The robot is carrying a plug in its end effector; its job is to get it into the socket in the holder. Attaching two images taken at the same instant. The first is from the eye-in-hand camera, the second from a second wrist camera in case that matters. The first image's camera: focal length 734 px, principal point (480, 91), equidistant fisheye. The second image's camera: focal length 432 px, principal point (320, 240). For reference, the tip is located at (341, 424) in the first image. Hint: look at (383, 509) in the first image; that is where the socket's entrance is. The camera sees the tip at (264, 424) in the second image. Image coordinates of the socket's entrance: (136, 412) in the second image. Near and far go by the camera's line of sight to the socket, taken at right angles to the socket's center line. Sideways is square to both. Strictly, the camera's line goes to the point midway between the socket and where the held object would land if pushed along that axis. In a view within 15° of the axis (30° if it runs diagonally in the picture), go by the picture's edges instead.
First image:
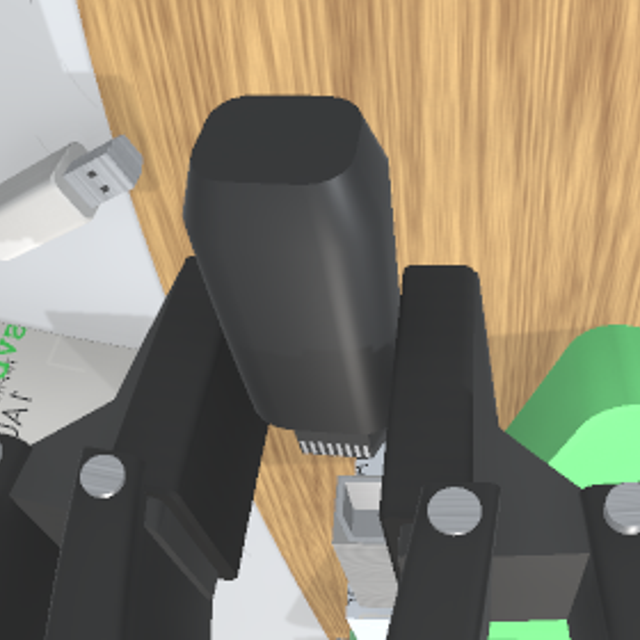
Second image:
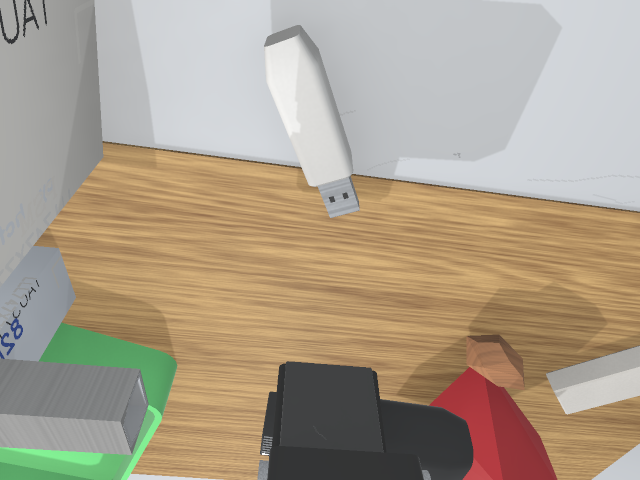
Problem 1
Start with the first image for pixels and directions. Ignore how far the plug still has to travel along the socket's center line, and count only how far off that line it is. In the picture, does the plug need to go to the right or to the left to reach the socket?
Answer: It needs to go to the right.
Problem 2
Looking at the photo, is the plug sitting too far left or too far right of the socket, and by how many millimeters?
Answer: Too far left, 2.9 mm
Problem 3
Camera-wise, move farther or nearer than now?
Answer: Farther
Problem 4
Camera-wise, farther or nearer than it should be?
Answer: Nearer
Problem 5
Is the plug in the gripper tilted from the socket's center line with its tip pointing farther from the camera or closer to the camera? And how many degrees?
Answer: 3.5° farther
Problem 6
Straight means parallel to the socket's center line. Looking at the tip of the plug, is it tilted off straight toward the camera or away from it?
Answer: Away
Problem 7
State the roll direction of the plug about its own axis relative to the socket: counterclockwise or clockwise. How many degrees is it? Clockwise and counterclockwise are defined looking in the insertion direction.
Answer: 2.4° clockwise
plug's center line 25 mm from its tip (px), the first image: (314, 315)
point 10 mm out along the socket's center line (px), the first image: (377, 483)
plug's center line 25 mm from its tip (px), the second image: (362, 437)
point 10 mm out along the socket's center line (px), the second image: (176, 414)
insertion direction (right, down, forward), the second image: [-0.99, -0.10, -0.08]
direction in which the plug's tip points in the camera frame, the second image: [-0.99, -0.15, -0.04]
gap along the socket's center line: 32.4 mm
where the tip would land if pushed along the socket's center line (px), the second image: (131, 416)
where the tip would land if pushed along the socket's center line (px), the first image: (369, 521)
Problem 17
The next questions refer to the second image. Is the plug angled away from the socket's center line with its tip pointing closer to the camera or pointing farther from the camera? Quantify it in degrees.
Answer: 0.6° farther
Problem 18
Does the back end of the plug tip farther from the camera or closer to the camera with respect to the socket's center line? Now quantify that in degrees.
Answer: 0.6° closer
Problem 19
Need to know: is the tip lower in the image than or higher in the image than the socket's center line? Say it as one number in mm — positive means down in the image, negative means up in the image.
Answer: +1.0
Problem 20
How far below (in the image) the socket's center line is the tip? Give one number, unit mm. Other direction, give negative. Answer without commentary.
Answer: +1.0
